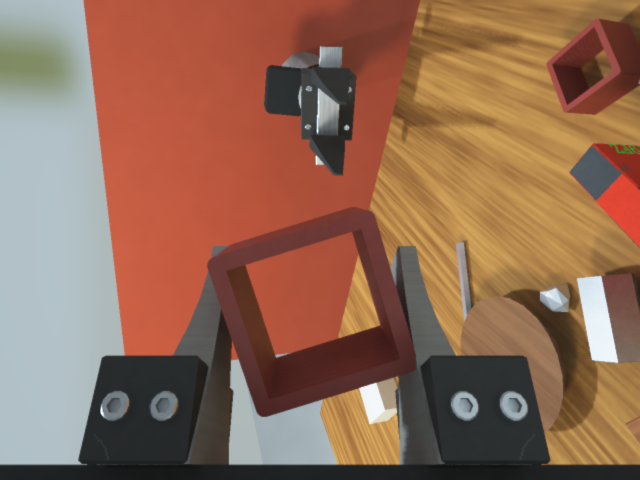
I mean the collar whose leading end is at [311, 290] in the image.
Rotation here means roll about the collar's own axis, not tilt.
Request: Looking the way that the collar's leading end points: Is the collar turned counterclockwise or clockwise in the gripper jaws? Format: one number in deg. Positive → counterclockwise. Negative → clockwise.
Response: 17.2
